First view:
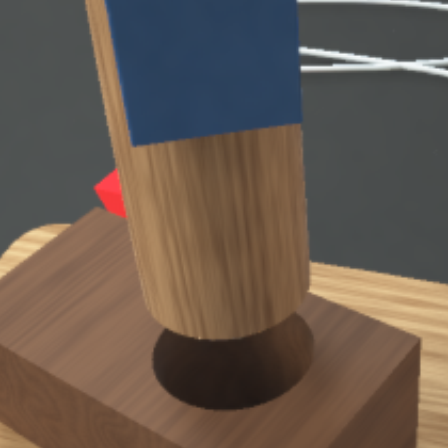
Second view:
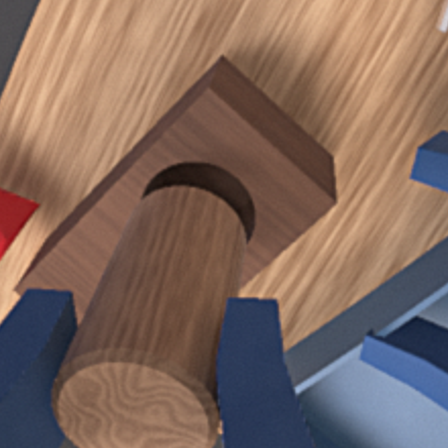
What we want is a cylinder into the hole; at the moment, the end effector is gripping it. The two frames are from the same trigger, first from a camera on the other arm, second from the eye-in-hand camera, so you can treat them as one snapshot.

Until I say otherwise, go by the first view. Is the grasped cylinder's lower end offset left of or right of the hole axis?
Right
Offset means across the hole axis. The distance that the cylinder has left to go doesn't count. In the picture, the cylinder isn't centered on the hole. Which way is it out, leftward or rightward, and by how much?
Rightward, 0.8 mm
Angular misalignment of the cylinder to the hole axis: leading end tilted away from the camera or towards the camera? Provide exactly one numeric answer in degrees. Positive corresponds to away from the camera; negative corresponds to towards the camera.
0
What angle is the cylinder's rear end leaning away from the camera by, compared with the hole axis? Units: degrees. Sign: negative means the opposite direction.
0
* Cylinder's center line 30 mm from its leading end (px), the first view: (208, 150)
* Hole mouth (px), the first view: (232, 350)
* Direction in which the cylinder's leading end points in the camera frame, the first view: [0.02, 0.73, 0.68]
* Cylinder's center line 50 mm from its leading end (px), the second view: (151, 355)
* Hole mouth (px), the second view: (197, 215)
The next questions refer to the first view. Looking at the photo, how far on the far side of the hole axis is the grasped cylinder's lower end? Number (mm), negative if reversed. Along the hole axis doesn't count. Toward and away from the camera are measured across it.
0.8
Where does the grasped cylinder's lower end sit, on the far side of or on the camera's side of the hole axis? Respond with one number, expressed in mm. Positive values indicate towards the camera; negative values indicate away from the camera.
-0.8
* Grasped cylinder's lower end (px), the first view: (227, 289)
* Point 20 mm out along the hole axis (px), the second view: (186, 251)
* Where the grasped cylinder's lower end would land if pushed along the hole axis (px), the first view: (236, 346)
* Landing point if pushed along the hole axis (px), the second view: (194, 212)
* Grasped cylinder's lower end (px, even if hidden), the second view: (186, 238)
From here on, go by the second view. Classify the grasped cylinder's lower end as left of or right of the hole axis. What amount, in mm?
Left, 1.0 mm
